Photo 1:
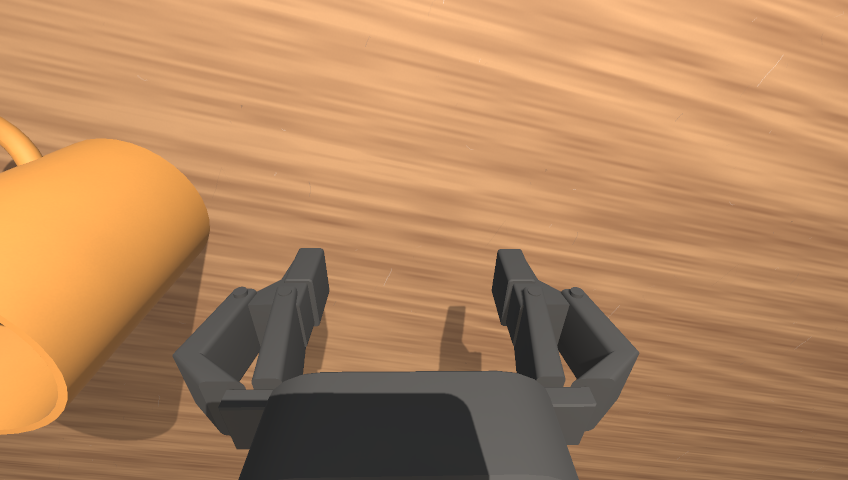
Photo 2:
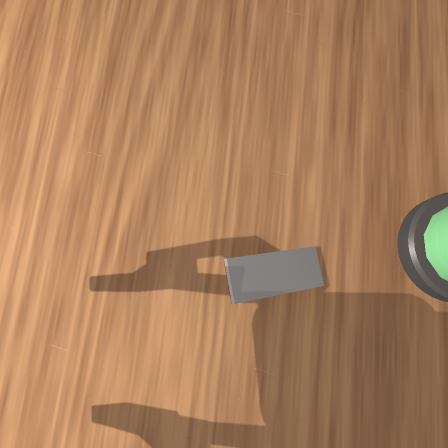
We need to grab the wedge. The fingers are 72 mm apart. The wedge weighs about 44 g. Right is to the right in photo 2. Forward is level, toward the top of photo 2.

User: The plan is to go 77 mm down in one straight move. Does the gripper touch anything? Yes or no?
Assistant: Yes
